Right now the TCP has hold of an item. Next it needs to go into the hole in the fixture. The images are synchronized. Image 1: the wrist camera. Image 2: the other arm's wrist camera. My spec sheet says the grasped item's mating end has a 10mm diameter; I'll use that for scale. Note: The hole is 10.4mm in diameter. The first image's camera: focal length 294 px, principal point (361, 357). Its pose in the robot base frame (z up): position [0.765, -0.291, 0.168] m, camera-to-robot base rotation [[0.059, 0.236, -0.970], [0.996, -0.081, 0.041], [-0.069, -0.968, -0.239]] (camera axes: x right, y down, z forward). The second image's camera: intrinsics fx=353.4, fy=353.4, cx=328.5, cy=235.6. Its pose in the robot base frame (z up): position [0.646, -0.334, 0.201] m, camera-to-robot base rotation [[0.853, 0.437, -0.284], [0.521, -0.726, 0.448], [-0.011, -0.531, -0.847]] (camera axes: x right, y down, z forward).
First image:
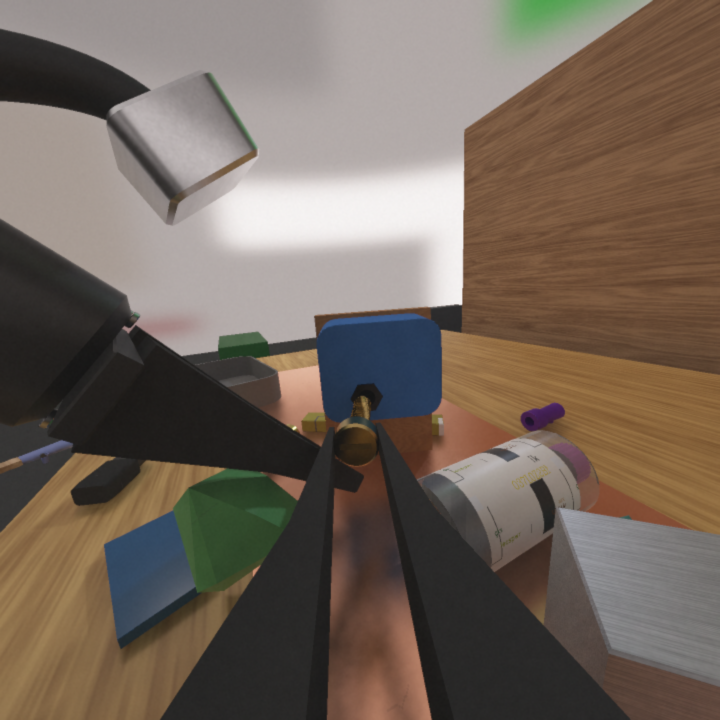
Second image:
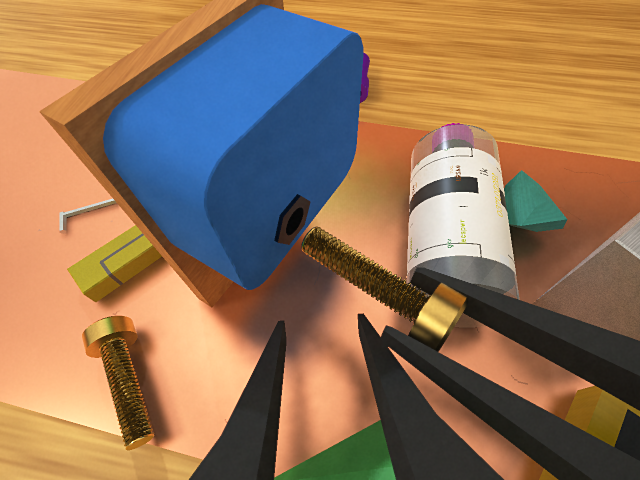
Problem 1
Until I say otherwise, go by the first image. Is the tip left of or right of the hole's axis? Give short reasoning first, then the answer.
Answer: Tip at (362, 404), hole at (366, 398)
Gap along the axis ≈ 8.2 mm
Pushed straight in, it lands at (361, 398)
Its miss has a component of 5.1 px left
Scale that way ≈ 1.67 px/mm
Offset = 5.1 / 1.67 = 3.1 mm
Answer: Left
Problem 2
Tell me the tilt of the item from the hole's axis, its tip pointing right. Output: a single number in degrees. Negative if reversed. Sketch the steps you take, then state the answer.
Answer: Tip at (362, 404)
50 mm back along its center line: (355, 446)
If it were straight, that would be at (370, 452)
The difference has a component of 13.1 px left
At about 2.46 px/mm, that's 13.1 / 2.46 = 5.3 mm
Its rear end leans asin(5.3 / 50) = 6° that way, so its tip points right
Answer: +6
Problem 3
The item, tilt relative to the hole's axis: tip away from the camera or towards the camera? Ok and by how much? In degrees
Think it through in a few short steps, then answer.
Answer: Tip at (362, 404)
50 mm back along its center line: (355, 446)
If it were straight, that would be at (370, 452)
The difference has a component of 7.9 px towards the camera
At about 2.2 px/mm, that's 7.9 / 2.2 = 3.6 mm
Its rear end leans asin(3.6 / 50) = 4° that way, so its tip points away from the camera
Answer: Away, 4 degrees
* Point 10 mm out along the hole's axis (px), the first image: (368, 404)
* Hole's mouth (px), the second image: (294, 221)
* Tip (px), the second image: (310, 239)
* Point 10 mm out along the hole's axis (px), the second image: (320, 234)
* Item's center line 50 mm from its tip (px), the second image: (450, 328)
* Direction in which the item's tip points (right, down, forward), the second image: [-0.79, -0.48, 0.38]
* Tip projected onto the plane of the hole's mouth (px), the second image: (289, 228)
